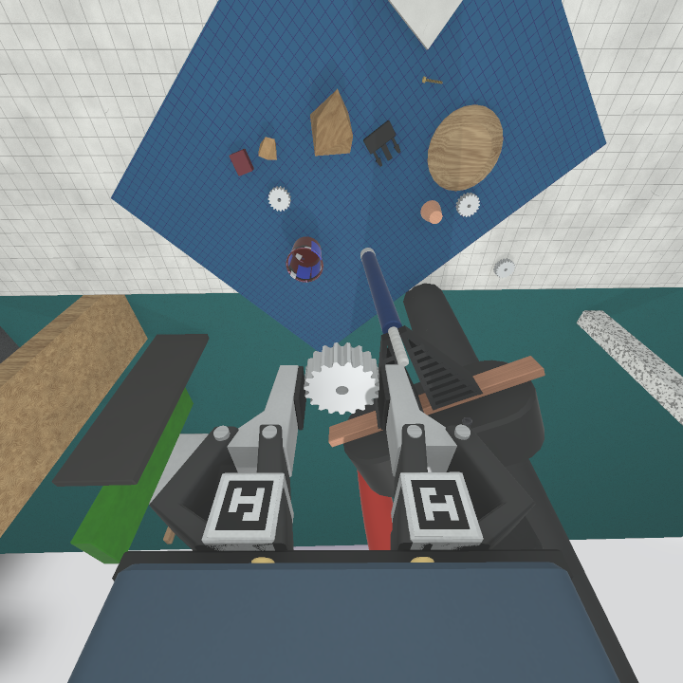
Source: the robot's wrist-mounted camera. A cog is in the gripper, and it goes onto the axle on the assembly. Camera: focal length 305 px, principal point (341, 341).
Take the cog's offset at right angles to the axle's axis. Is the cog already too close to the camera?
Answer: Yes
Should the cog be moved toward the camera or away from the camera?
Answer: away from the camera
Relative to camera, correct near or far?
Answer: Far
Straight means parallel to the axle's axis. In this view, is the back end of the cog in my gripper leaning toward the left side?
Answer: Yes
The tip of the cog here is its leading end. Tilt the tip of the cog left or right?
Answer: Left
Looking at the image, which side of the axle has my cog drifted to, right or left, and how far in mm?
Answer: Left, 28 mm
